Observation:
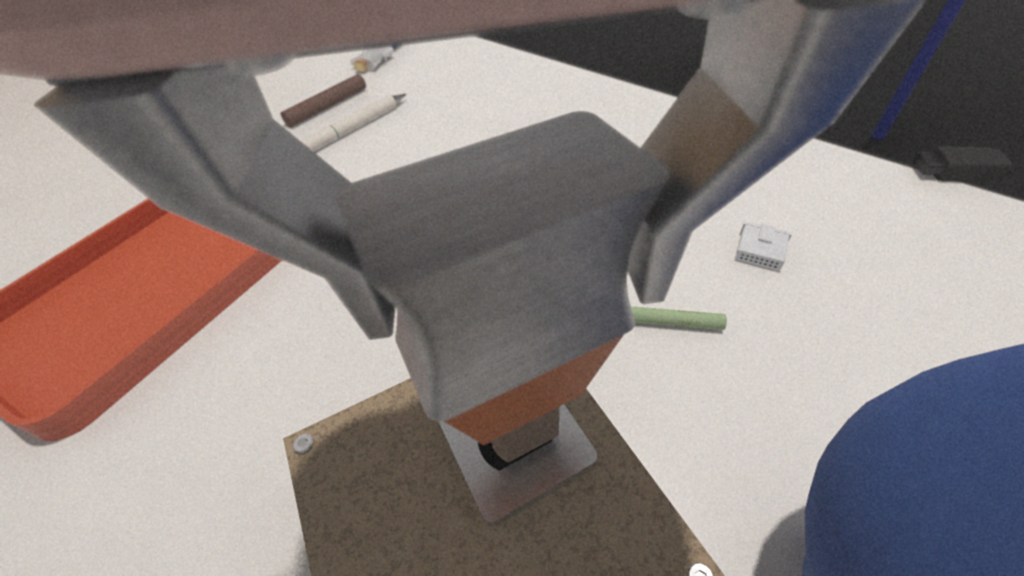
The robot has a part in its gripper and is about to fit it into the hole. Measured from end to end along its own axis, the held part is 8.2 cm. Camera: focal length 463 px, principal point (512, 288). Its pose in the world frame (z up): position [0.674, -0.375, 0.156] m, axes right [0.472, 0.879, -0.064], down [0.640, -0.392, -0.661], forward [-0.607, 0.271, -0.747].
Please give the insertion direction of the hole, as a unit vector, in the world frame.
[0.00, 0.00, -1.00]

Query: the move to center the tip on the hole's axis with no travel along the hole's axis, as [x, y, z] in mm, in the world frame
[-2.6, -1.9, 0.0]

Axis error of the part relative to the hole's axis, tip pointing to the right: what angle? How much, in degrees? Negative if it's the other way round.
-0.3

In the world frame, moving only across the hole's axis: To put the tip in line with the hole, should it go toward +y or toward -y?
-y

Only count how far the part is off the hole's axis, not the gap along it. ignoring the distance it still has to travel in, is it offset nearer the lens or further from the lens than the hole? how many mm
nearer the lens, 2 mm

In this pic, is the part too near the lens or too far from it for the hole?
Too near

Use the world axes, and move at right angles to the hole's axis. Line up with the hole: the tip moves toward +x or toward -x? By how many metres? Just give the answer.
-x, 0.003 m

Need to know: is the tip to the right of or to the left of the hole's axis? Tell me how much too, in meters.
Right, 0.003 m

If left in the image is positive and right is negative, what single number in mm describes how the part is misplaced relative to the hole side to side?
-3 mm

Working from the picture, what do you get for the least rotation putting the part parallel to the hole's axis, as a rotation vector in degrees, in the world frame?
[0, 0, 0]

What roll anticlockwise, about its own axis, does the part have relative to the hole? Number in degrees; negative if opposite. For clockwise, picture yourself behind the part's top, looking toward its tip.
-1.3
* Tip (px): (524, 433)
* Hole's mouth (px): (514, 435)
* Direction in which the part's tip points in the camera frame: [0.06, 0.66, 0.75]
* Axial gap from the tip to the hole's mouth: 0.005 m
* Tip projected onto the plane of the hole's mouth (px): (525, 440)
